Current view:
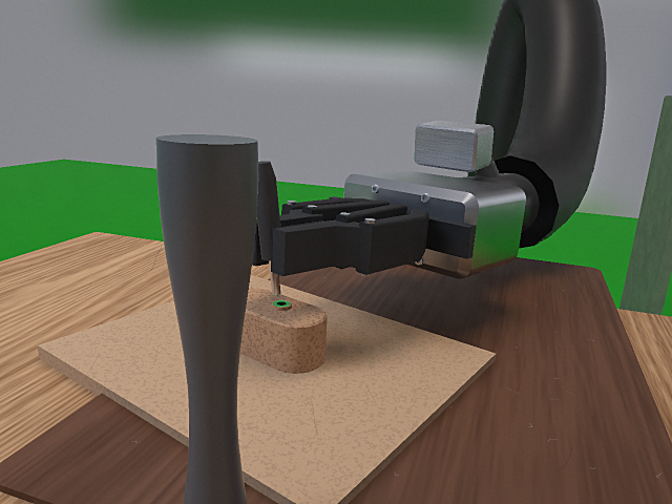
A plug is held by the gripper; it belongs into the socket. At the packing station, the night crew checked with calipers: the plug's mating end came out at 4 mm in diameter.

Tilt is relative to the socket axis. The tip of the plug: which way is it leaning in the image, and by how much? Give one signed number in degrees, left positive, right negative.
-6°
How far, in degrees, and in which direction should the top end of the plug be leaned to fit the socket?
6° to the right
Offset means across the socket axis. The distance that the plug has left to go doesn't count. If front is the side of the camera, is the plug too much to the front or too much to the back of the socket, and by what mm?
Too much to the front, 1.9 mm.
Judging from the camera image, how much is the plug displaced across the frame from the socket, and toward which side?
2.3 mm toward the left
